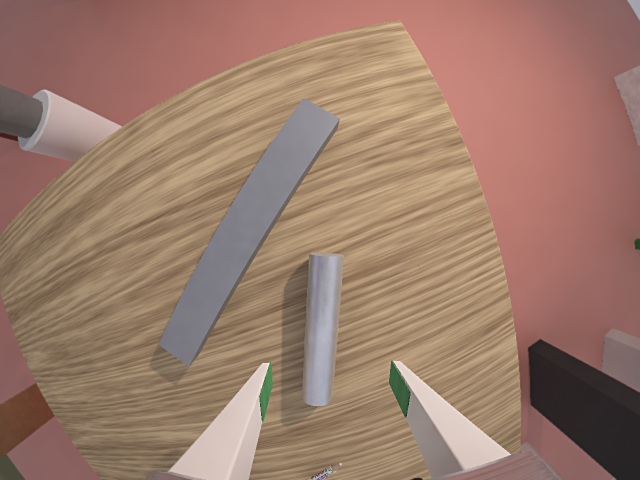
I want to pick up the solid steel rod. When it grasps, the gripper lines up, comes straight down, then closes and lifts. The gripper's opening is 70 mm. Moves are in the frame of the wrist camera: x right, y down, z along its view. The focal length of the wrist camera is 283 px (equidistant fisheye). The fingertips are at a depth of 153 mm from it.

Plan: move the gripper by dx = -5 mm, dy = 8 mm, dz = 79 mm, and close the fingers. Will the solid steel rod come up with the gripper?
No.

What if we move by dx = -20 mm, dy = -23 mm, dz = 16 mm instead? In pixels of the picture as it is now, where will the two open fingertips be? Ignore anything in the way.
(244, 327) and (355, 329)

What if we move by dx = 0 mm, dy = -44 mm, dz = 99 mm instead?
(288, 278) and (366, 278)

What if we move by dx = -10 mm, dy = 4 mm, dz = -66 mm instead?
(223, 449) and (400, 450)

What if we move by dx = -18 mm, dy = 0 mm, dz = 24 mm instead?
(252, 356) and (356, 357)

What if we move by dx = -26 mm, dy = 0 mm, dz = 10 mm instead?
(235, 363) and (345, 366)

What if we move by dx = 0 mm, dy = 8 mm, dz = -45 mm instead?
(258, 429) and (409, 425)

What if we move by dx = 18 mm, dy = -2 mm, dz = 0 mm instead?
(301, 372) and (417, 366)

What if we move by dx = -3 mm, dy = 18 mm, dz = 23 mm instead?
(274, 381) and (376, 380)
